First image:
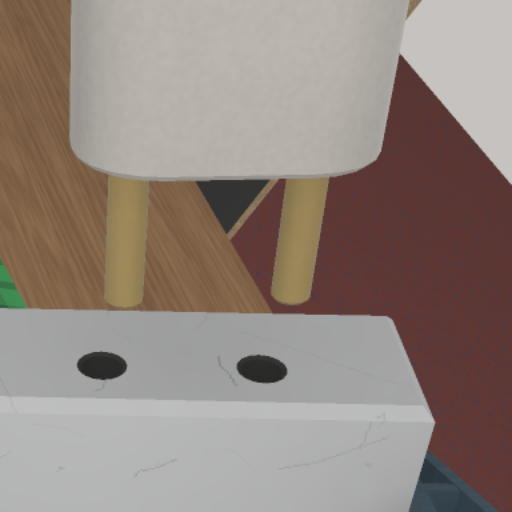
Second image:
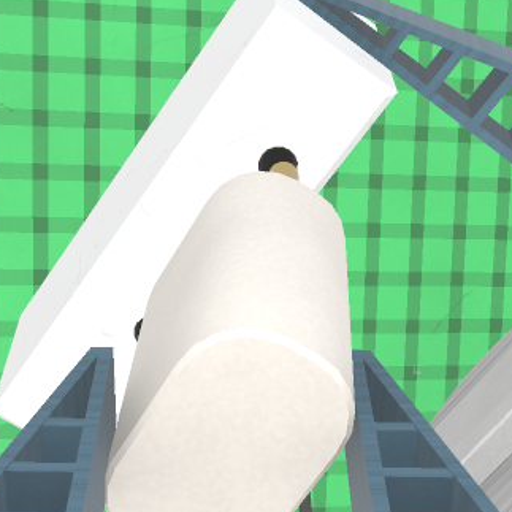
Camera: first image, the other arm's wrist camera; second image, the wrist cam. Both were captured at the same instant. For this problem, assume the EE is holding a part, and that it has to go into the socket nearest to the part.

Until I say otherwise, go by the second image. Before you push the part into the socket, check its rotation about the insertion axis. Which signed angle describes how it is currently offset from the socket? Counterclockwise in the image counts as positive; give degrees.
+4°
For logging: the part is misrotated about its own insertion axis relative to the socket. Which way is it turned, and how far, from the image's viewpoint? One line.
counterclockwise 4 degrees
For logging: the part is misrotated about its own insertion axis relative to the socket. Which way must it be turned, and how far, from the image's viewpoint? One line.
clockwise 4 degrees
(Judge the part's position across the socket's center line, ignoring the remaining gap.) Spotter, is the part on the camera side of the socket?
Yes
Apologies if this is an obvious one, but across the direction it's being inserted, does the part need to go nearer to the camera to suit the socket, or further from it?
further
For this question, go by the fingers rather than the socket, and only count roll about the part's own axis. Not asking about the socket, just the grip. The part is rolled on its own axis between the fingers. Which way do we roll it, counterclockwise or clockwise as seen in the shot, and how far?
Counterclockwise, 30°
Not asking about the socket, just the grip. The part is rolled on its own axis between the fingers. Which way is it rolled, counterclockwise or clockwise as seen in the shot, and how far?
Clockwise, 30°
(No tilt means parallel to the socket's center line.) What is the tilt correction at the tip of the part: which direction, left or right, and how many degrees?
Left, 3°
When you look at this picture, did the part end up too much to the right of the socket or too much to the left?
right
